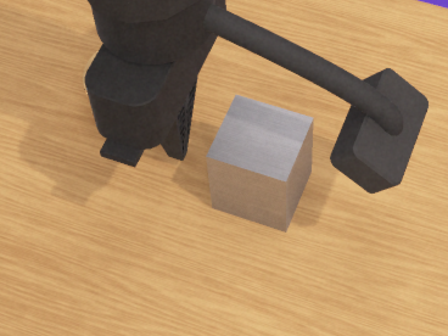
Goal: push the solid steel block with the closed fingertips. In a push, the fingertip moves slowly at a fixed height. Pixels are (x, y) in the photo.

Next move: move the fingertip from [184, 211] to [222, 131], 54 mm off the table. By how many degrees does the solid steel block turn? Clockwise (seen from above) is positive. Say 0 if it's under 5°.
35
